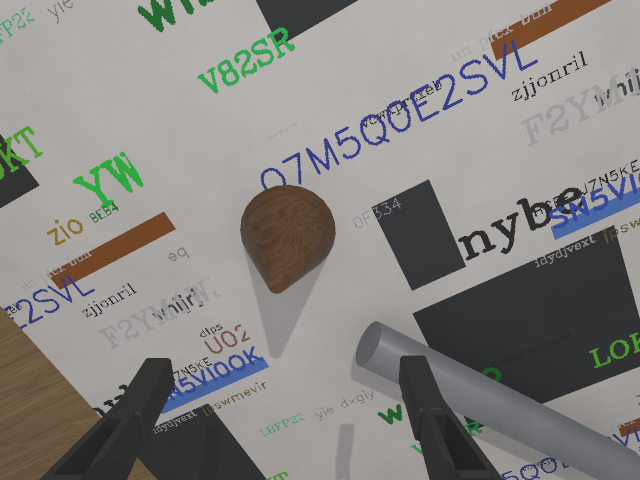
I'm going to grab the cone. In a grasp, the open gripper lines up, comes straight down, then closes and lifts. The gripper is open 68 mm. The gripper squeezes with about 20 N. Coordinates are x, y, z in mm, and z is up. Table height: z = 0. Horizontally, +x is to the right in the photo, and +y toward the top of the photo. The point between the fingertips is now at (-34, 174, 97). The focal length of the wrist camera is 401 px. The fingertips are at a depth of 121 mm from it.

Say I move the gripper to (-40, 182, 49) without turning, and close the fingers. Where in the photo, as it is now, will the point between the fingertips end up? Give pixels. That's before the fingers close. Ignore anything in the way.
(278, 276)

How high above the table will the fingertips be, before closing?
49 mm

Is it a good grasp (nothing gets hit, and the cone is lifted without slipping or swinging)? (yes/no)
yes

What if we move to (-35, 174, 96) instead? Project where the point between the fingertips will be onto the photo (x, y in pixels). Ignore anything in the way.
(281, 369)
